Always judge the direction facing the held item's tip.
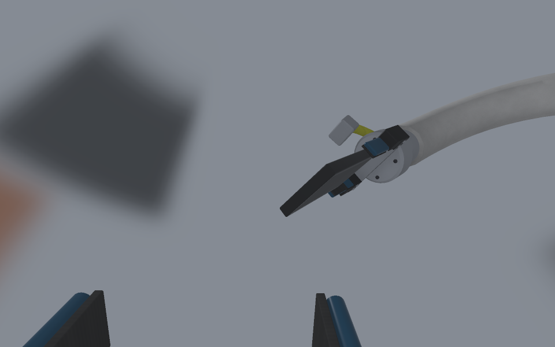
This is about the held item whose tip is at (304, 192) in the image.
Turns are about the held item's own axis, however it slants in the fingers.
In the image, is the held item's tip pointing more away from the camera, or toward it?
Toward
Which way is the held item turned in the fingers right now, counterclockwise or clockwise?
Clockwise
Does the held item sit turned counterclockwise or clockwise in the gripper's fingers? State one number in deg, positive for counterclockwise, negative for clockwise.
-3
